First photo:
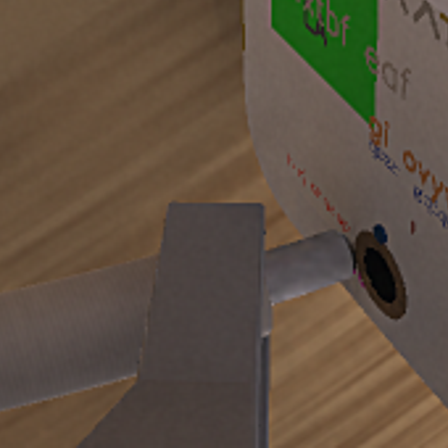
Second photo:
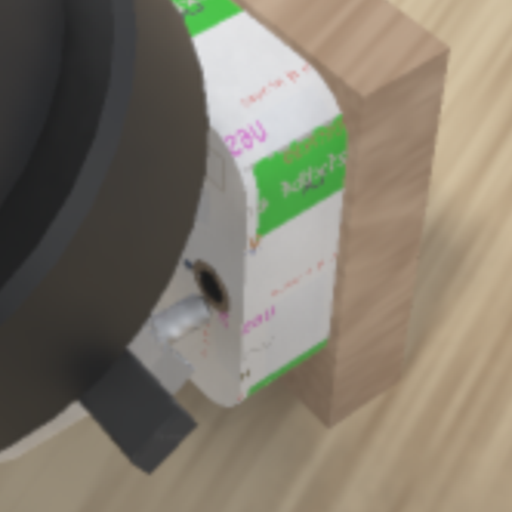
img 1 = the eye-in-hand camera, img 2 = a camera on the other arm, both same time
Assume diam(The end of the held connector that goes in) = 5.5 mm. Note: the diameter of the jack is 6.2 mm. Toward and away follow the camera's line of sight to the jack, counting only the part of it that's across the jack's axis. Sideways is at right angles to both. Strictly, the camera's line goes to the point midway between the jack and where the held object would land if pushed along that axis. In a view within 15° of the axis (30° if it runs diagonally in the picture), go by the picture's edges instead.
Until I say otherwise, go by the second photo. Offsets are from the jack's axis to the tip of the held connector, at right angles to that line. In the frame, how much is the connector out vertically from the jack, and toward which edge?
2 mm, toward the bottom edge

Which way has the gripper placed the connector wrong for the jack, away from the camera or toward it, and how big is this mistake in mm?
Away from the camera, 4 mm.
